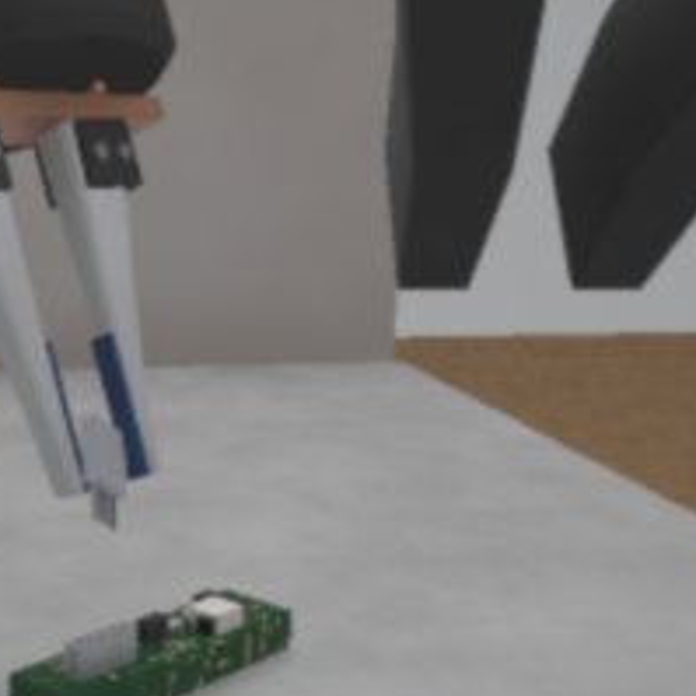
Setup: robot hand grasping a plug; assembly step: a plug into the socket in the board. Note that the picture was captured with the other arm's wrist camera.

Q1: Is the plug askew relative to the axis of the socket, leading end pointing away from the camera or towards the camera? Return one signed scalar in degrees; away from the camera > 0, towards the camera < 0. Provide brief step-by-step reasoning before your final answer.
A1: If it were straight, the plug would be seen about 73° from end-on
It's seen about 103° from end-on
Its tail end leans 103 - 73 = 30° away from the camera, so its leading end points towards the camera
Answer: -30

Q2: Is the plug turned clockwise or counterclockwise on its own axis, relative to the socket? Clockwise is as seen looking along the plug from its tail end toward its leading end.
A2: counterclockwise

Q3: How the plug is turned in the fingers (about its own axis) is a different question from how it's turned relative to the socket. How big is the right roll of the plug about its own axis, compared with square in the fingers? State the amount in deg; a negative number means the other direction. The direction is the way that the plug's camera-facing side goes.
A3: 31
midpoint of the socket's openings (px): (101, 632)
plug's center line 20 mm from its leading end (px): (103, 442)
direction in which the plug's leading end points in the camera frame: [0.03, 0.96, -0.26]

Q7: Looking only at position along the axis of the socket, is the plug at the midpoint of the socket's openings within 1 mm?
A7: no
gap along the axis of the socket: 25.0 mm
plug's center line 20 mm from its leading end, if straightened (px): (103, 441)
